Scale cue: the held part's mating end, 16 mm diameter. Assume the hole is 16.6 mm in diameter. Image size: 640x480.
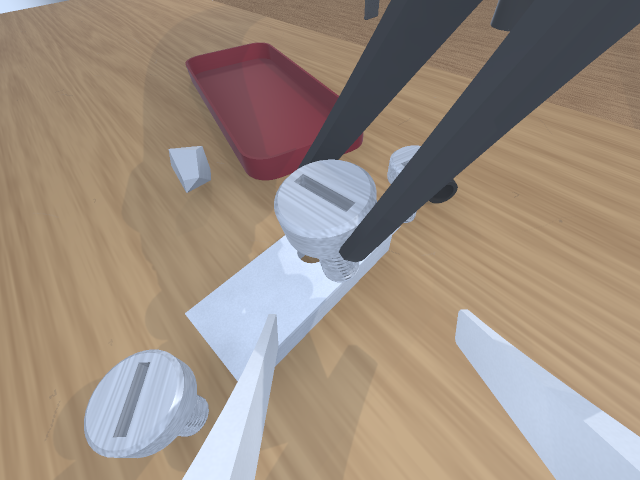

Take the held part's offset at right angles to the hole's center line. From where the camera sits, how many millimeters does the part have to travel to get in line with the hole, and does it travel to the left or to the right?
12.9 mm, to the left
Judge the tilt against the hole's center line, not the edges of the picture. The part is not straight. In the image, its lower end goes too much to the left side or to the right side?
right
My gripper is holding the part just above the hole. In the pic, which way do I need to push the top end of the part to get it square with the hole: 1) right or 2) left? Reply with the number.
1
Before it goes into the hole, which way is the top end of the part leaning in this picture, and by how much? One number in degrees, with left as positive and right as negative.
7°
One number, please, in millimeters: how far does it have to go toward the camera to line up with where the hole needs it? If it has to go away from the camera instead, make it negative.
-24.3 mm
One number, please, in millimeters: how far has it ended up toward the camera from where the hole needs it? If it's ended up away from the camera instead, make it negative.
+24.3 mm
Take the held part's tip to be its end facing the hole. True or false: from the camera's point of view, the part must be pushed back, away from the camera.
True
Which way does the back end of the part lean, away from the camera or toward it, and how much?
Toward the camera, 4 degrees.
